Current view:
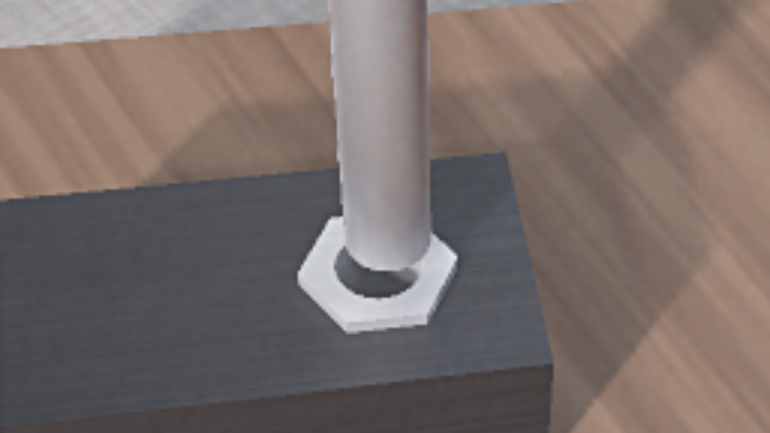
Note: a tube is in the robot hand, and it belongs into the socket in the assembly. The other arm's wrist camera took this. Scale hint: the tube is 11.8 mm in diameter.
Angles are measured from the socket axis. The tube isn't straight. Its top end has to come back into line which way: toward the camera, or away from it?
away
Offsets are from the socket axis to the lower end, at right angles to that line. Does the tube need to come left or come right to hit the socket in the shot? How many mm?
Left, 1.4 mm
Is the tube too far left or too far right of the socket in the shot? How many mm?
Right, 1.4 mm
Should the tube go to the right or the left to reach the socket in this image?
The left
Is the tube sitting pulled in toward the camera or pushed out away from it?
Pushed out away from the camera, 1.0 mm.
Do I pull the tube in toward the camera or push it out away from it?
Pull it in toward the camera, 1.0 mm.
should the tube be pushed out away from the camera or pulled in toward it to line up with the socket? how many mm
pulled in toward the camera, 1.0 mm
